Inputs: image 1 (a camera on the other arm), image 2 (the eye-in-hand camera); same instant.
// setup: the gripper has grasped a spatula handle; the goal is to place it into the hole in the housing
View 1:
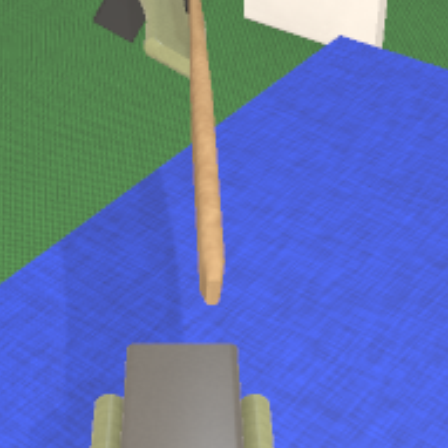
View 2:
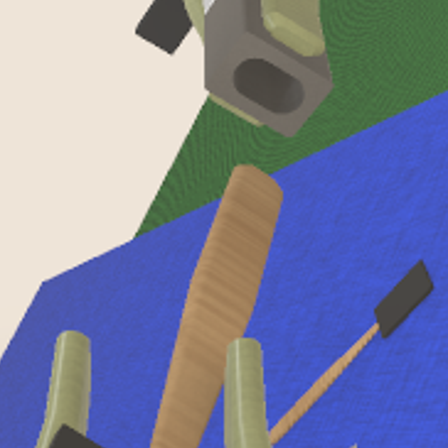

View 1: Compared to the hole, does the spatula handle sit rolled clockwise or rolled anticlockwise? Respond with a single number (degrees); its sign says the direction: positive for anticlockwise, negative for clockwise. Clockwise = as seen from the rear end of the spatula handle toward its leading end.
2
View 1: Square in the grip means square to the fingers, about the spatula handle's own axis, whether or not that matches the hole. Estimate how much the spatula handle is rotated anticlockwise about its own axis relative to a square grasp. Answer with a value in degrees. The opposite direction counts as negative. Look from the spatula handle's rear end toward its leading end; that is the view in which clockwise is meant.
-29
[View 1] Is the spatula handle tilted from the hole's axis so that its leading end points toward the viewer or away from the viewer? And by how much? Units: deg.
14° away
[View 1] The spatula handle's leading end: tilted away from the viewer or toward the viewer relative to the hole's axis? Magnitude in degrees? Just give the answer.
14° away
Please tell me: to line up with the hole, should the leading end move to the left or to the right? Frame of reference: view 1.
left
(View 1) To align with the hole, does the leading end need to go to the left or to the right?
left
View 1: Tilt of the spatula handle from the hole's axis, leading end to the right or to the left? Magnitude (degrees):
1° right
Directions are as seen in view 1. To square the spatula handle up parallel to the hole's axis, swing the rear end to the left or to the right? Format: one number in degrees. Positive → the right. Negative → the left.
1
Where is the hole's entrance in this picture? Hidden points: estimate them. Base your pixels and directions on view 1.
[182, 403]
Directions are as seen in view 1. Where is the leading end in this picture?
[213, 292]
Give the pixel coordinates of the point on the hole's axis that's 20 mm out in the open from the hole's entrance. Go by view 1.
[182, 325]
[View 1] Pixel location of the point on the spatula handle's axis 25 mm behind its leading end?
[206, 194]
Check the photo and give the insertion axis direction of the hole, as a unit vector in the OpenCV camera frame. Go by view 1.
[0.00, 0.64, -0.77]
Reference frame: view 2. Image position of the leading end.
[260, 176]
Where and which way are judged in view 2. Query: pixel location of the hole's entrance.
[268, 86]
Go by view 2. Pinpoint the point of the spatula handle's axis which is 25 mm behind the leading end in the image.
[242, 231]
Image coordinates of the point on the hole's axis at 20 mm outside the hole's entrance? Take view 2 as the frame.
[274, 133]
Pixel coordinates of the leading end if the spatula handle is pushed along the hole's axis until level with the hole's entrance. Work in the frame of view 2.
[254, 104]
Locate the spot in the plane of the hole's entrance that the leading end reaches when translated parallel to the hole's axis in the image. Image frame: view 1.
[217, 403]
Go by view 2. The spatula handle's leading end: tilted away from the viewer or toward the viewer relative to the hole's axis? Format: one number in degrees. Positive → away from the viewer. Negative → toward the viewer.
10
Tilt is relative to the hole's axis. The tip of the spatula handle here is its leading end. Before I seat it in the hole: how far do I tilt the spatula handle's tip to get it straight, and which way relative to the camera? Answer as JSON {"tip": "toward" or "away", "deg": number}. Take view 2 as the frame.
{"tip": "toward", "deg": 10}
